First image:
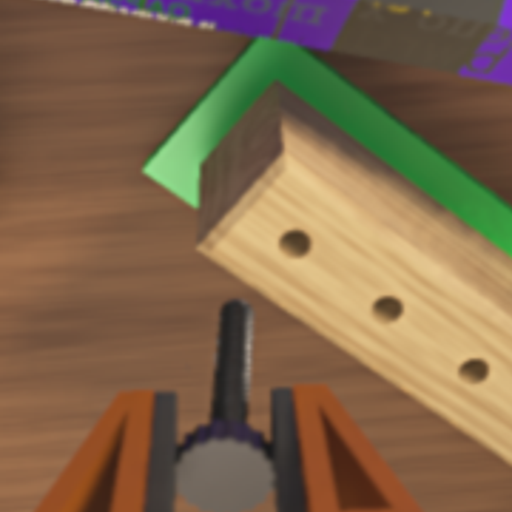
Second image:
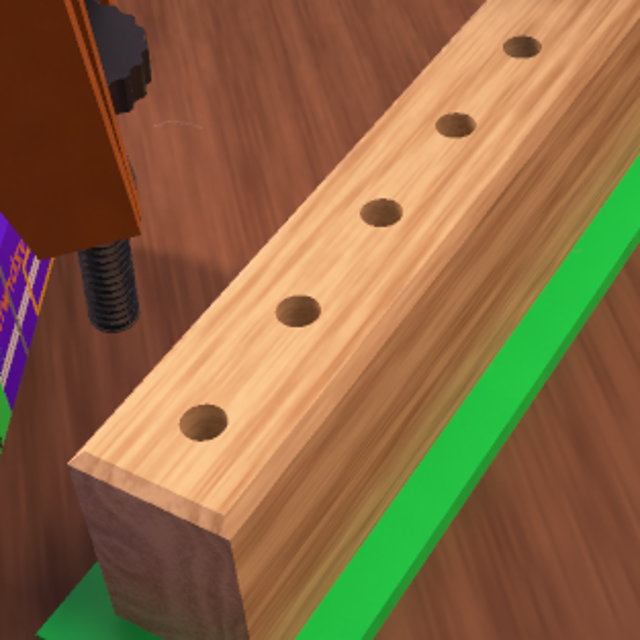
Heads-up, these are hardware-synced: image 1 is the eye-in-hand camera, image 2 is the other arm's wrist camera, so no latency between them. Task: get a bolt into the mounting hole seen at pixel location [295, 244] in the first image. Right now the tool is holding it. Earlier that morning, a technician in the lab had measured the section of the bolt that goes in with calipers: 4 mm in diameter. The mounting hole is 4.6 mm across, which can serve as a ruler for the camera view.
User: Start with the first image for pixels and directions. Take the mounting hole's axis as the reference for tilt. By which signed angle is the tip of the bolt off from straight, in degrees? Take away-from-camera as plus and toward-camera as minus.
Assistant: -3.7°
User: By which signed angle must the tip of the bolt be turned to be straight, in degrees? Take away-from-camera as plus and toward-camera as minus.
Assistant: +3.7°
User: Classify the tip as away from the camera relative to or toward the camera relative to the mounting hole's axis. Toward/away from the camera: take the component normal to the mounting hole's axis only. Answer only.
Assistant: toward
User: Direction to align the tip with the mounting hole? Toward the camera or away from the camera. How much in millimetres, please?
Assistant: away, 5.2 mm
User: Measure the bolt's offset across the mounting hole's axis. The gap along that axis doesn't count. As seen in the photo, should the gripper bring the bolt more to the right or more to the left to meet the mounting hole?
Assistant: It should bring it more to the right.
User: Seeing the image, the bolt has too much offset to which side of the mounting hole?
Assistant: The left
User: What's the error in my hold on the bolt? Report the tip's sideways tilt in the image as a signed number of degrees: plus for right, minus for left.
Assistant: 3.9°
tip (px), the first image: (236, 312)
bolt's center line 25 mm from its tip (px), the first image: (224, 474)
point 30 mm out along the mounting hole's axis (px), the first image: (312, 381)
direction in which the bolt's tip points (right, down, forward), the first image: [-0.01, -0.44, 0.90]
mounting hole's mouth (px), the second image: (203, 422)
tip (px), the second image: (114, 315)
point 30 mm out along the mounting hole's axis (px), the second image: (152, 169)
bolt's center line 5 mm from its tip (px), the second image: (107, 270)
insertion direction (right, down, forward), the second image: [0.06, 0.66, 0.75]
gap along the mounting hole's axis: 22.9 mm
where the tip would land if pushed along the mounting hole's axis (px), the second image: (160, 497)
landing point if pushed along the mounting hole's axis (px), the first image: (233, 214)
